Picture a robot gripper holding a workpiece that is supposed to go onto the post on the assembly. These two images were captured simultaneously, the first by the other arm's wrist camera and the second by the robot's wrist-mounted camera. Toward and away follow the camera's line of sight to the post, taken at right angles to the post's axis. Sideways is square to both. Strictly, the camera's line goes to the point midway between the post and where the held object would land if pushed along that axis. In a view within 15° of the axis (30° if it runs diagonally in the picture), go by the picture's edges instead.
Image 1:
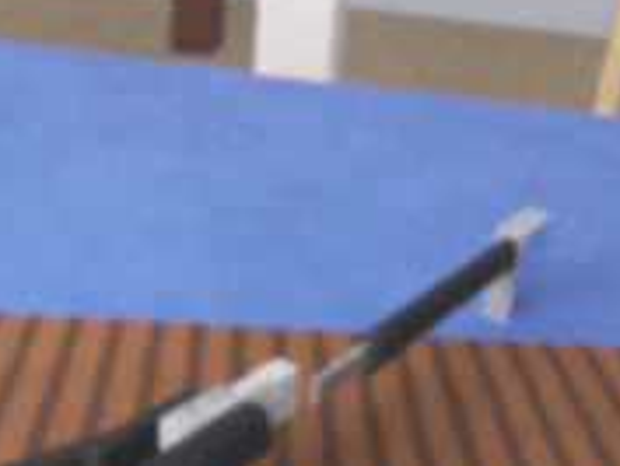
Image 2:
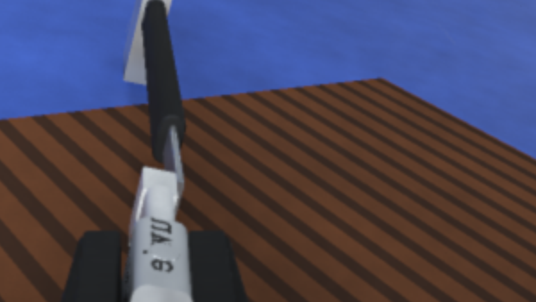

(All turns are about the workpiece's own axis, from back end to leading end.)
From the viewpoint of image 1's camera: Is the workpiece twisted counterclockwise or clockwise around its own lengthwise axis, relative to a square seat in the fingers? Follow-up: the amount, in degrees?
Clockwise, 13°
